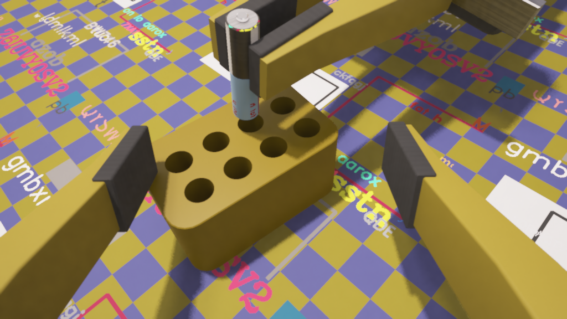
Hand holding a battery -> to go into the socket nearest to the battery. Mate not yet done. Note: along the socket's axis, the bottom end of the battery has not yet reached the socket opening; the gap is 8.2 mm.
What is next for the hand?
Swing the battery's top 5 degrees left and 7 degrees away from the camera, pivoting on its bottom. Shift the battery 1.0 mm right and 0.7 mm away from the camera. Then push it straight in.
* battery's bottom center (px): (246, 110)
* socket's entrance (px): (250, 122)
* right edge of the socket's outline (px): (263, 120)
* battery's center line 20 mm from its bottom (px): (244, 74)
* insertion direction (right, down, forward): [0.05, 0.62, 0.78]
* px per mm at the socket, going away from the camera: 1.7
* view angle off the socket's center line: 44 degrees
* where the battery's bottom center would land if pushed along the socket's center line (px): (248, 124)
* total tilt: 9 degrees
